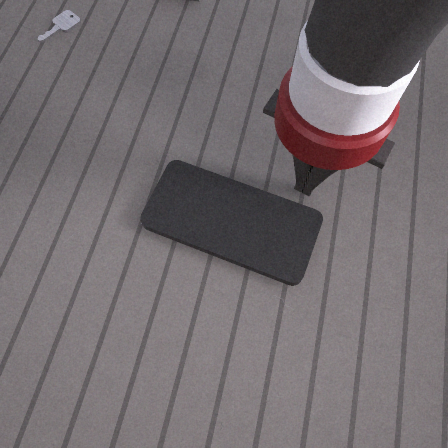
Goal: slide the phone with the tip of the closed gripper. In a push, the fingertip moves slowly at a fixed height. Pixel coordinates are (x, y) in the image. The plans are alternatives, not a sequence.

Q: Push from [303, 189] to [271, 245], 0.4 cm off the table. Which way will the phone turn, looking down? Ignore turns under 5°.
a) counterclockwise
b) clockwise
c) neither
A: b

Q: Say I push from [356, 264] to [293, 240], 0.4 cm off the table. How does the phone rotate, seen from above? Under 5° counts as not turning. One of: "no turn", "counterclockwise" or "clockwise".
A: no turn
